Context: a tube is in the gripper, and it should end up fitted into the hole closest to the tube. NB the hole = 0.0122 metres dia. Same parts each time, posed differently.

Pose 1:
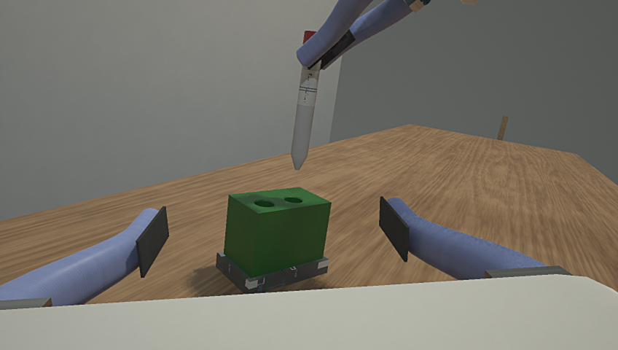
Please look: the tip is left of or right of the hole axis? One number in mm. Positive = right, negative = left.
-0.1

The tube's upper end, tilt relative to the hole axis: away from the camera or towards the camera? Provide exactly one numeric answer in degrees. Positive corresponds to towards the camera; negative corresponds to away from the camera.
-1
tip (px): (297, 169)
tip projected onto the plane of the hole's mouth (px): (293, 200)
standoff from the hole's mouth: 20.3 mm

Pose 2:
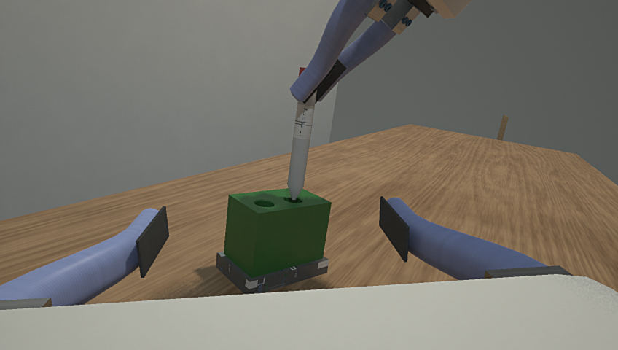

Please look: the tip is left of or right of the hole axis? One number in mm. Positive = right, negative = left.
0.1

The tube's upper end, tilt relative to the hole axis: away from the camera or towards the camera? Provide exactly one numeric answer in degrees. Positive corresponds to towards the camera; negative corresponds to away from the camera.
0
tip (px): (293, 199)
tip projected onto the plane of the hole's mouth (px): (293, 199)
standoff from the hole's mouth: 0.2 mm
